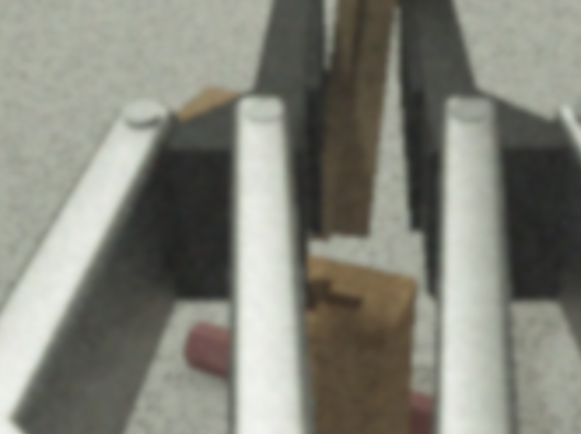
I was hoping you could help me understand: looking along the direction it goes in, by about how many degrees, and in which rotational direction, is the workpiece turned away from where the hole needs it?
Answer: 18° counterclockwise
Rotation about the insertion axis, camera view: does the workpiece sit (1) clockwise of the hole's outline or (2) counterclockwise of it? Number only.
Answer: 2
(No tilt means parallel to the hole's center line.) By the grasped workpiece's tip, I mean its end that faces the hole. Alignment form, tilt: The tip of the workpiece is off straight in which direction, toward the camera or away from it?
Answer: The tip is off straight by 8° toward the camera.
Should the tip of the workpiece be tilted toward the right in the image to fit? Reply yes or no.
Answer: yes
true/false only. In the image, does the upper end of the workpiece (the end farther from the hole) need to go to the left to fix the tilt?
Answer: true
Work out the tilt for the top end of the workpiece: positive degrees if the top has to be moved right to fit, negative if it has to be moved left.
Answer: -3°
